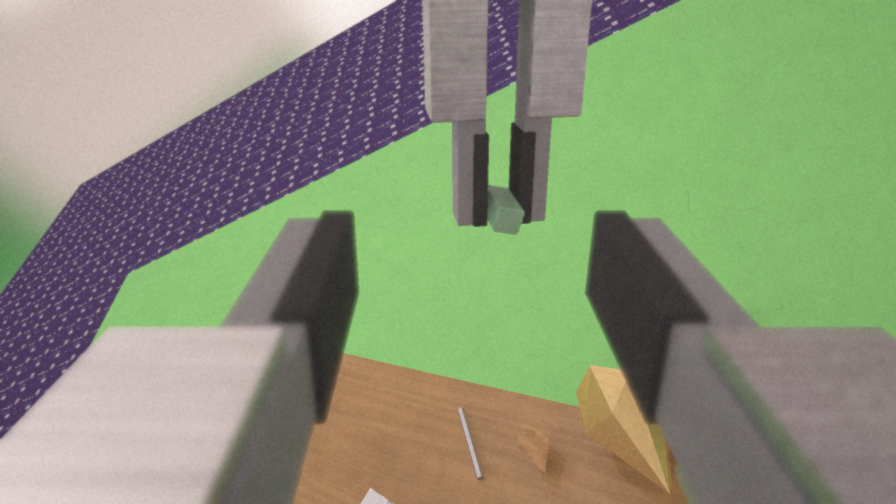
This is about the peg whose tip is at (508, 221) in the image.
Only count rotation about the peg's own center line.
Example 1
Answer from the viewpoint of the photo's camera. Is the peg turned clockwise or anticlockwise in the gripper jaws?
Clockwise
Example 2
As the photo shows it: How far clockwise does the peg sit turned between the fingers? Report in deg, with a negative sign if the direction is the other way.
13.0
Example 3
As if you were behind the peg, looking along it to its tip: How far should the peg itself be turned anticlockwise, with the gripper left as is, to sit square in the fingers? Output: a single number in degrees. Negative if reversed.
-13.0
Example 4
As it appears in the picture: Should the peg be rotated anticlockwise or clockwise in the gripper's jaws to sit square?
Anticlockwise
